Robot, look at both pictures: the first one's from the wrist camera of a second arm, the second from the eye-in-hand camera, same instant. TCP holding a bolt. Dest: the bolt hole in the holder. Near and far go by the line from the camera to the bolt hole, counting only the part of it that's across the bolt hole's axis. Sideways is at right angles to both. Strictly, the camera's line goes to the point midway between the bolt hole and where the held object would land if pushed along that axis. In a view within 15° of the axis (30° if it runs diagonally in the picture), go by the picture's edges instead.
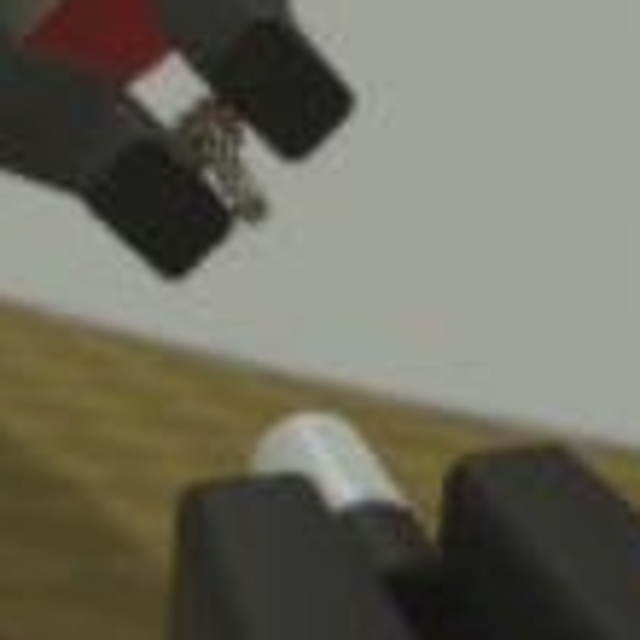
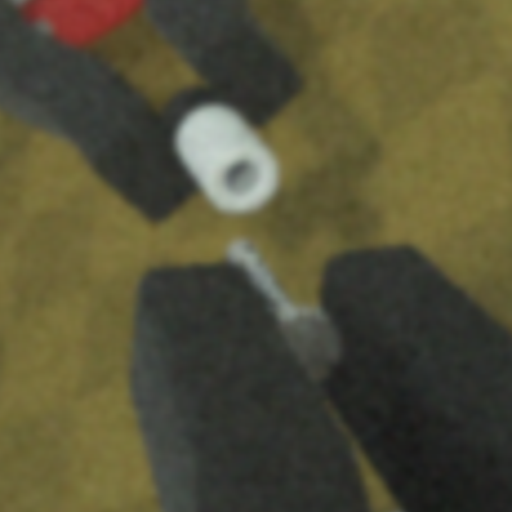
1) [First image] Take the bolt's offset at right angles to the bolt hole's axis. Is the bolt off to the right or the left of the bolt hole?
It's off to the right.

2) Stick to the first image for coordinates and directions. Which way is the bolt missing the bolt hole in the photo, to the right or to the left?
It's missing it to the right.

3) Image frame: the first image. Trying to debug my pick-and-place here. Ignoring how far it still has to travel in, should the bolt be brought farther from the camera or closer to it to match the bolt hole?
Farther

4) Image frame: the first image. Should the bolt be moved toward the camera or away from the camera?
away from the camera

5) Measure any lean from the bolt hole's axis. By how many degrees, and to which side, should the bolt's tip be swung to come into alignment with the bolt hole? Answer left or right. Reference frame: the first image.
3 degrees, right
